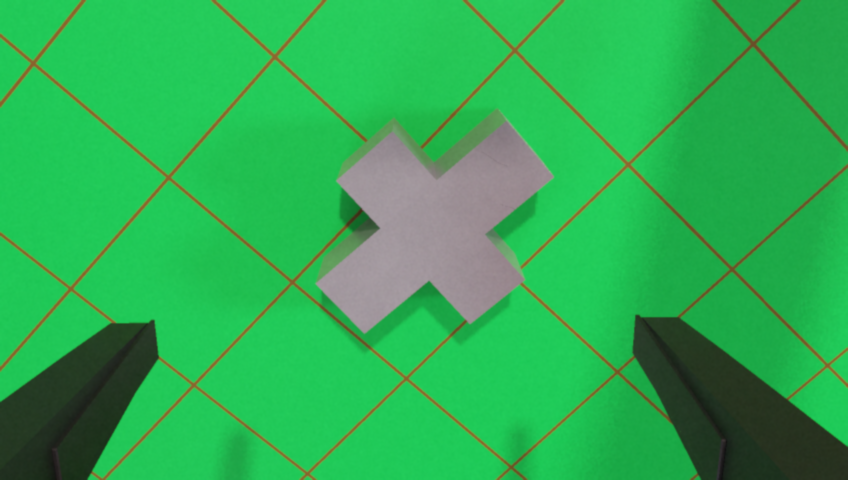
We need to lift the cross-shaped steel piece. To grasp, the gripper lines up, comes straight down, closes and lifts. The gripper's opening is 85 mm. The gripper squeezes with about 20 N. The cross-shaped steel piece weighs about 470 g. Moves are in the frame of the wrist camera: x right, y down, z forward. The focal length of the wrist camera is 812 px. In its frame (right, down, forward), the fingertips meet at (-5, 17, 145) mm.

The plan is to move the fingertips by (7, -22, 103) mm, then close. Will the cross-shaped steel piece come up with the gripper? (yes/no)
yes
